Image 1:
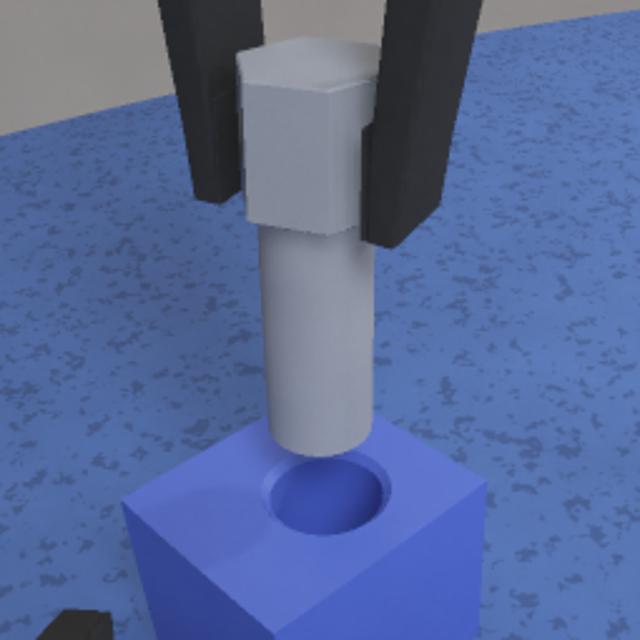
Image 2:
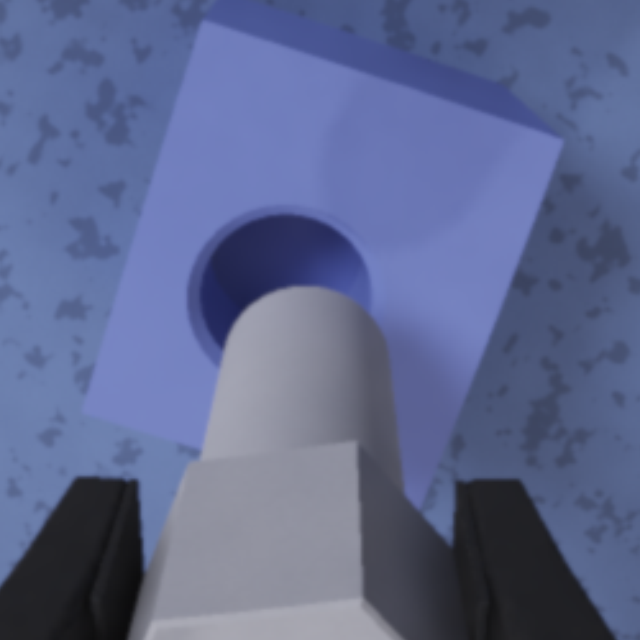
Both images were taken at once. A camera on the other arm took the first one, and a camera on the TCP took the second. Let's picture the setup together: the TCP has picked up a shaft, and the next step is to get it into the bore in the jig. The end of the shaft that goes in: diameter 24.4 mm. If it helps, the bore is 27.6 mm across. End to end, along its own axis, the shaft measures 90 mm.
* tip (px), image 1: (320, 429)
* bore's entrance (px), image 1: (325, 489)
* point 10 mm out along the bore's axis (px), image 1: (323, 457)
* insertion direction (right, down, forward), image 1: [0.00, 0.82, 0.57]
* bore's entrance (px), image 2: (286, 301)
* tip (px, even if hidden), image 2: (306, 359)
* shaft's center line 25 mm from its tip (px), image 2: (303, 431)
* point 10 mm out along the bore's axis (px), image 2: (286, 322)
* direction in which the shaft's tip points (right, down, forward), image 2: [0.00, -0.22, 0.98]
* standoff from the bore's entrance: 14.4 mm
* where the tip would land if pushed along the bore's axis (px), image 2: (305, 327)
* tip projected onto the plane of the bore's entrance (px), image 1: (323, 475)

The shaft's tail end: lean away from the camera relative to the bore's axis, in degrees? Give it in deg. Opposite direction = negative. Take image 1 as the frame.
0

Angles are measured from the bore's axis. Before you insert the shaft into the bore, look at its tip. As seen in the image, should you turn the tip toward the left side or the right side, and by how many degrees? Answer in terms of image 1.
The right side, 2 degrees

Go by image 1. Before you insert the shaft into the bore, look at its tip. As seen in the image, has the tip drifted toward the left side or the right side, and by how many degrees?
The left side, 2 degrees

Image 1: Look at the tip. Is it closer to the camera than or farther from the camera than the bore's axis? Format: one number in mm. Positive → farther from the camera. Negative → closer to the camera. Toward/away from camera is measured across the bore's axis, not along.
5.3

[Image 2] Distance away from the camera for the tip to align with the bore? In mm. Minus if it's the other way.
-4.4

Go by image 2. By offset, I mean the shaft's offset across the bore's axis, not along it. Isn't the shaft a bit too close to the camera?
No

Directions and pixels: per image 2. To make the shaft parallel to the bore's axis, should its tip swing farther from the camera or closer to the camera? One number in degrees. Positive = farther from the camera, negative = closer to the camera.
1
